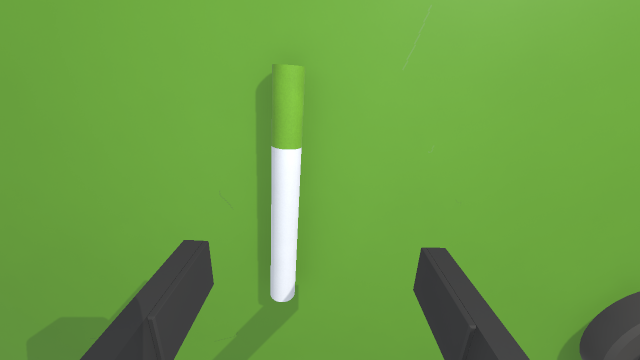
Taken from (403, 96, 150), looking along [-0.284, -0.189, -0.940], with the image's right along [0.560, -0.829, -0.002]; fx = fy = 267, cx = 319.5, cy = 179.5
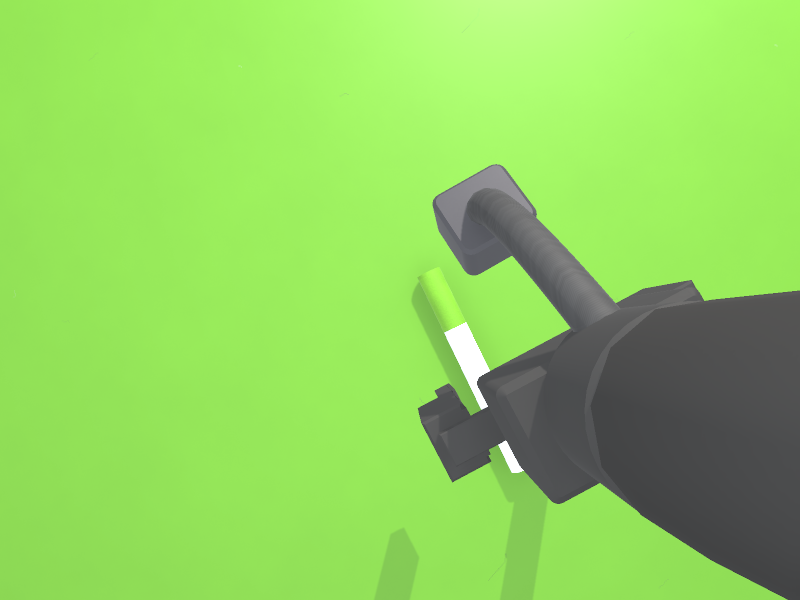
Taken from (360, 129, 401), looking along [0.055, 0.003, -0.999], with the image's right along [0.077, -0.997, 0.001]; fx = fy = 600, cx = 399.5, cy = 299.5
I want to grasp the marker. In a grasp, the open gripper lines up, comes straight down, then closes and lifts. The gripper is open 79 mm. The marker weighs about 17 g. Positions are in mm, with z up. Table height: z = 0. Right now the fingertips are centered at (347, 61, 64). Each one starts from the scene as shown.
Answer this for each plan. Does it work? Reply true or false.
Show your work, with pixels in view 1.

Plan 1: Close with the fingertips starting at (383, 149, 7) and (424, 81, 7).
Open fingertips: (208, 55) and (369, 65)
Their height above the table: 7 mm
Way in: clear.
The fingers overlap it by 9 mm from their tips.
Width at the pads: 15 mm
Once gripped, the pads press on it head-on.
Weight: about 17 g
Center of mass: (285, 196), 67 mm horizontally from the middle of where it's gripped
The pads can hold that.
Answer: true

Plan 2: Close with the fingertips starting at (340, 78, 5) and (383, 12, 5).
Open fingertips: (286, 196) and (419, 198)
Their height above the table: 5 mm
Way in: a finger hits the marker at (283, 219).
Answer: false
